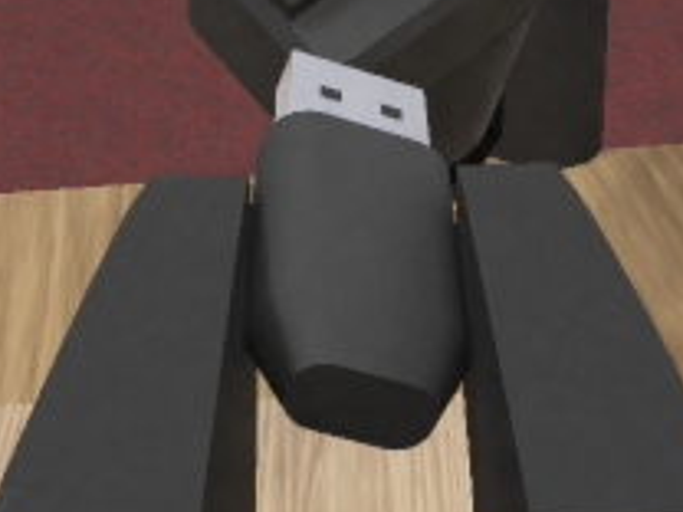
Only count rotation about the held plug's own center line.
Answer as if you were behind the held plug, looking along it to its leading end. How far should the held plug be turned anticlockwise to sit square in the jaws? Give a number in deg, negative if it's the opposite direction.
22
